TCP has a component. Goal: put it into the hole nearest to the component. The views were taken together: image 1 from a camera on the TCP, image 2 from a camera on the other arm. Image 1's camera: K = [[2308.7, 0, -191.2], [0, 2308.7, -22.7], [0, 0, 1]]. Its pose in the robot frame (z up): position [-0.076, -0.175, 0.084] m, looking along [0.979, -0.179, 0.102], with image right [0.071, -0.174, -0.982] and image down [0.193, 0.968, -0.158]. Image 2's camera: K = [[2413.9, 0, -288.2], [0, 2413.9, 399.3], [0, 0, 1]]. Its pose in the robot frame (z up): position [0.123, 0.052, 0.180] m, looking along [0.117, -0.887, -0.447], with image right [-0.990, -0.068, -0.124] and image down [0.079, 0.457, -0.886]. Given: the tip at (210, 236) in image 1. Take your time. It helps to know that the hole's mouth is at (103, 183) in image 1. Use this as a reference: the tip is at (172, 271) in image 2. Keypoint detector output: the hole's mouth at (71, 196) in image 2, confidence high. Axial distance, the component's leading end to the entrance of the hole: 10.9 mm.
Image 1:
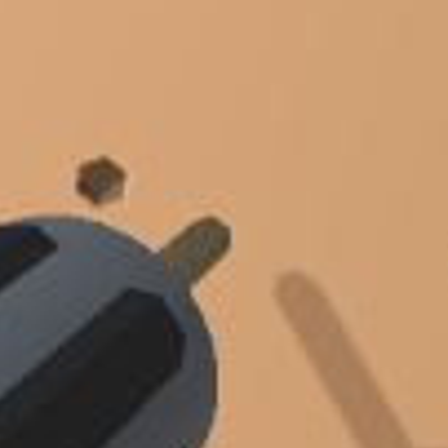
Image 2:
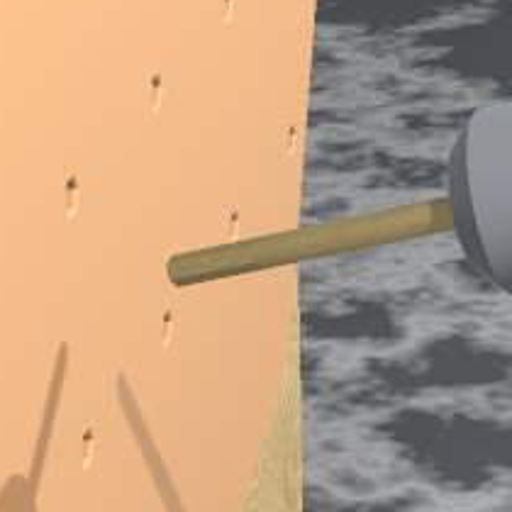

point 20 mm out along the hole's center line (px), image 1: (101, 256)
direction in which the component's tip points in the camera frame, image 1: [0.41, -0.13, 0.90]
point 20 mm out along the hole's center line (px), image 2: (252, 208)
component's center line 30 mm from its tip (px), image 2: (442, 214)
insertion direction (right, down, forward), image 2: [-0.89, -0.10, 0.44]
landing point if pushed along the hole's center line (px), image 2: (76, 264)
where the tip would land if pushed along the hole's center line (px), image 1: (205, 197)

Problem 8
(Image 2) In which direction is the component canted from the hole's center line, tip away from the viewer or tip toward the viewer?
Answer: away

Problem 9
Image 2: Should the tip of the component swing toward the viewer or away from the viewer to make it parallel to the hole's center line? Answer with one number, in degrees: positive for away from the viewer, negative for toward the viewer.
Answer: -7

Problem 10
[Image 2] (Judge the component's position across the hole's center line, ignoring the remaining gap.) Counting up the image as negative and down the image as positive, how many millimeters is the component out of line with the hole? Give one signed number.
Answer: +7.4 mm

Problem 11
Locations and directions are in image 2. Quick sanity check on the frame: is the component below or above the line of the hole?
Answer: Below

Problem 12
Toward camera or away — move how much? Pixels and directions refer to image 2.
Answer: 3.7 mm toward the camera.

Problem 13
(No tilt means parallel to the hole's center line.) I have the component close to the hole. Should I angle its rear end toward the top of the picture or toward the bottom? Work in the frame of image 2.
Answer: Bottom

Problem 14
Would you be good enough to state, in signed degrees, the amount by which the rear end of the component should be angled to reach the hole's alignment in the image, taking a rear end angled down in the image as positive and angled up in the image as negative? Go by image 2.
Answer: +15°

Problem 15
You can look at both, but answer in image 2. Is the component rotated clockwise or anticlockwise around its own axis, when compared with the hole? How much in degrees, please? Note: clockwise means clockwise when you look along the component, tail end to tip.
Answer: anticlockwise, 7°
